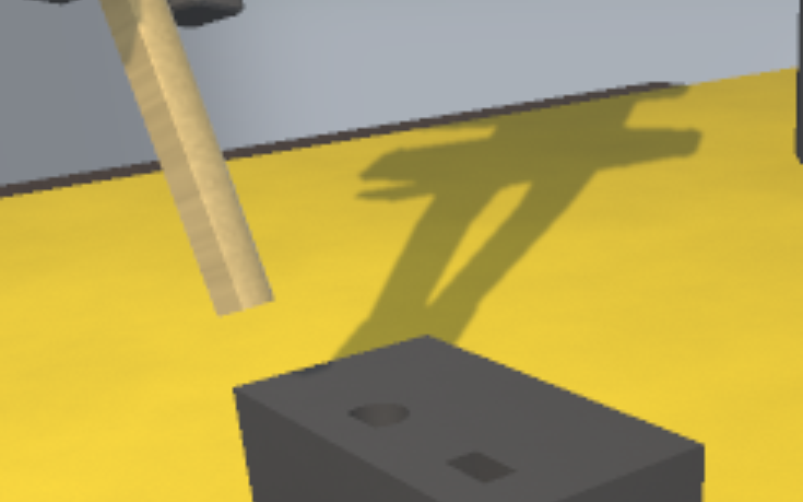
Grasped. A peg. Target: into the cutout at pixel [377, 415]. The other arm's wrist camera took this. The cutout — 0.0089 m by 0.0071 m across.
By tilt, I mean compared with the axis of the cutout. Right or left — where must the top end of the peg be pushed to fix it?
It must be pushed to the right.

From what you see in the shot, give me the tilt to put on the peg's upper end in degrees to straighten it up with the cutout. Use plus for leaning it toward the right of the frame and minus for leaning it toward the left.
11.3°

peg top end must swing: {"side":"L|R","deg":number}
{"side":"R","deg":11.3}

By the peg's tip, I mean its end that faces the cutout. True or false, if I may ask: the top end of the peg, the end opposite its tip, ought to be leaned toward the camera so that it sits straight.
True

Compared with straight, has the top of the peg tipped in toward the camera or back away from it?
It has tipped 14.3 degrees back away from the camera.

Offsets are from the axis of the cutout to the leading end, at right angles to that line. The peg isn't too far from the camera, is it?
Yes, it is.

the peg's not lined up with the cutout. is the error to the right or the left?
to the left
